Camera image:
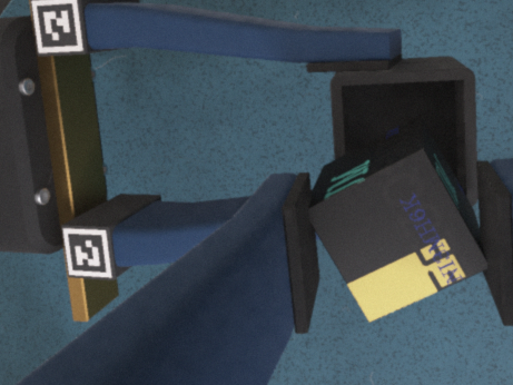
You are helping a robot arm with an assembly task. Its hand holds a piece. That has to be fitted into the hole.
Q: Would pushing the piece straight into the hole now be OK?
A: No. Swing the piece's back end 3° right, pivoting on its leading end. Twist it 26° clockwise, as seen from its back end. Move the piece 3.1 mm right and 10.4 mm towards the camera. Then guide it straight in.
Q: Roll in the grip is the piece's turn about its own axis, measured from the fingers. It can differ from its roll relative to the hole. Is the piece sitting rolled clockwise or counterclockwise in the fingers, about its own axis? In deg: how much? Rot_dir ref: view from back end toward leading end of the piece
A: Counterclockwise, 25°
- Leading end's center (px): (398, 187)
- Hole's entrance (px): (404, 142)
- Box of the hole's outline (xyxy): [341, 79, 466, 201]
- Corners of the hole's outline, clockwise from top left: (341, 85), (463, 79), (466, 197), (348, 201)
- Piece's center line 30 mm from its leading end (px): (395, 236)
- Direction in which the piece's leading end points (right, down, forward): [0.14, -0.19, 0.97]
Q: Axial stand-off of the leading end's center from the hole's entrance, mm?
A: Hard to tell from nearly end-on: about 0 to 9 mm. A side view would help.
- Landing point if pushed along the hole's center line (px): (397, 183)
